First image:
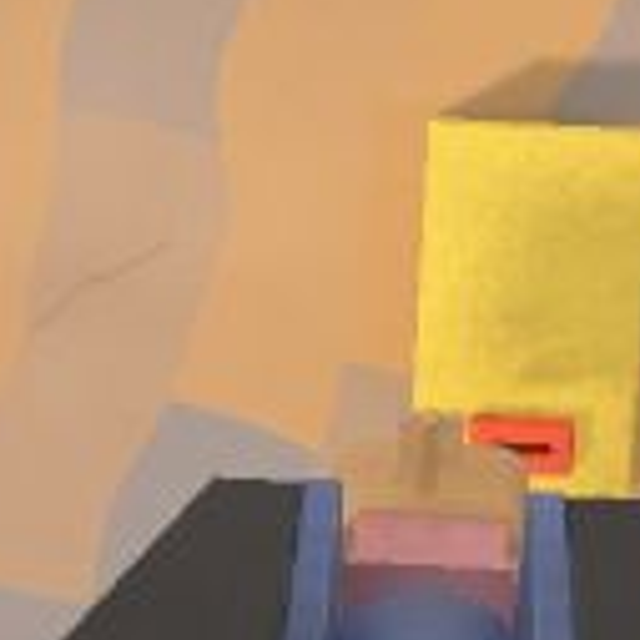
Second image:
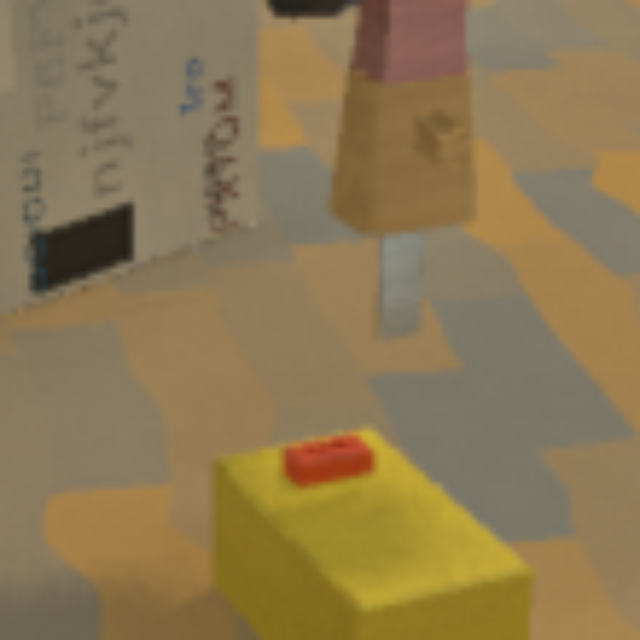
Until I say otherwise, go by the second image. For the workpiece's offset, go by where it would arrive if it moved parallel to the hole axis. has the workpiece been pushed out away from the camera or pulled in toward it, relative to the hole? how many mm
pushed out away from the camera, 4 mm
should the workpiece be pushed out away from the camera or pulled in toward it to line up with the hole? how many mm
pulled in toward the camera, 4 mm
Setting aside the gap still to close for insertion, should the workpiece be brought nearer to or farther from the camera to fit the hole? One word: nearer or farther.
nearer
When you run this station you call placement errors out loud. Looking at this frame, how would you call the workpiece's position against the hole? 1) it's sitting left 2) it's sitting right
2
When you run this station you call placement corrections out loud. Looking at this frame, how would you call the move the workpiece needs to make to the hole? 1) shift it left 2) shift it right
1
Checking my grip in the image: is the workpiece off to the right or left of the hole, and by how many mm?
Right, 7 mm
